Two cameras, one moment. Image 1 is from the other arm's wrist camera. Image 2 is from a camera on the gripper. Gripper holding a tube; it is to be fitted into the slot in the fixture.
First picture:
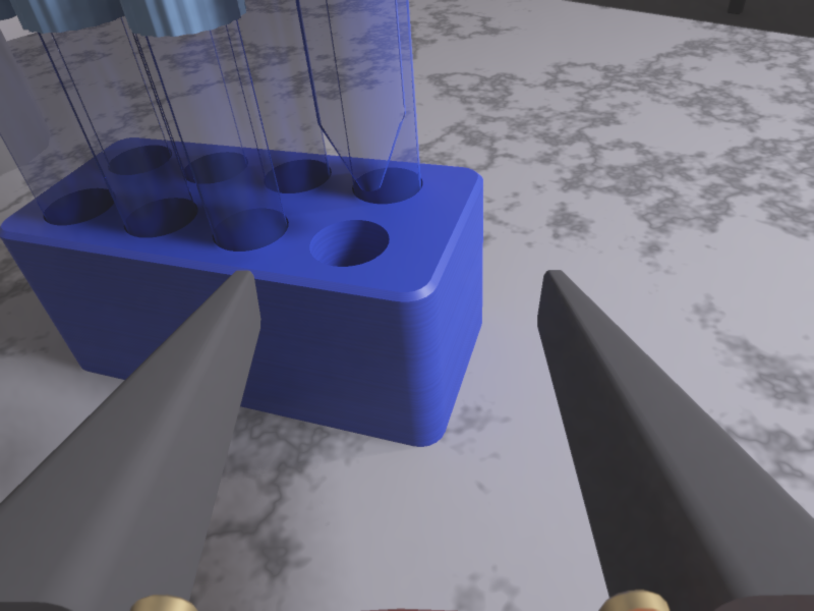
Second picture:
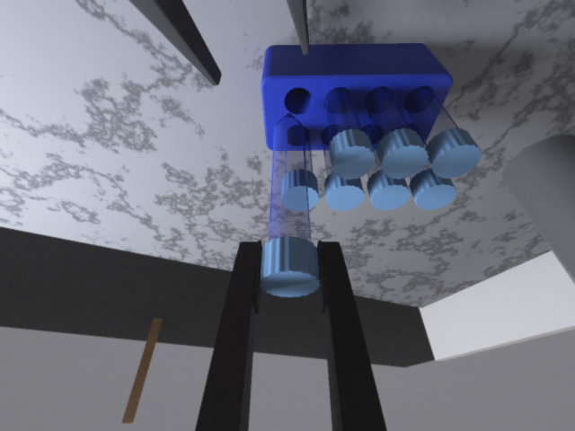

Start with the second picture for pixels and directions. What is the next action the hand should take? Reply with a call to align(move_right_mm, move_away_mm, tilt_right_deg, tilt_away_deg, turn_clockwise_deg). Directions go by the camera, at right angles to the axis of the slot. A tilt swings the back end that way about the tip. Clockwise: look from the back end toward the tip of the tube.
align(6.7, -2.0, 0, 0, 0)
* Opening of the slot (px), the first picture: (349, 242)
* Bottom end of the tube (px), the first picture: (370, 186)
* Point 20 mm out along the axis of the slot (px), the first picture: (337, 169)
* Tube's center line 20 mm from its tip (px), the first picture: (359, 102)
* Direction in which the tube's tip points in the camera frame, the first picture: [0.08, 0.75, 0.66]
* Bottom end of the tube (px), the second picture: (288, 116)
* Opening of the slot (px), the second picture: (298, 101)
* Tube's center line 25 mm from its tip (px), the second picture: (289, 138)
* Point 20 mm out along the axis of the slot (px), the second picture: (299, 117)
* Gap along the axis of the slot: 1.53 cm
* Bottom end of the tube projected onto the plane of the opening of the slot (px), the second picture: (288, 104)
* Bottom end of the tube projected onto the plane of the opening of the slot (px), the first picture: (377, 240)

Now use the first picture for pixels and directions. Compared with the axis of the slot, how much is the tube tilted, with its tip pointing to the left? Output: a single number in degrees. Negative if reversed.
0

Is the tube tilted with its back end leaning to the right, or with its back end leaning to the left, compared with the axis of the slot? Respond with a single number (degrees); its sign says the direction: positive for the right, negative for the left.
0
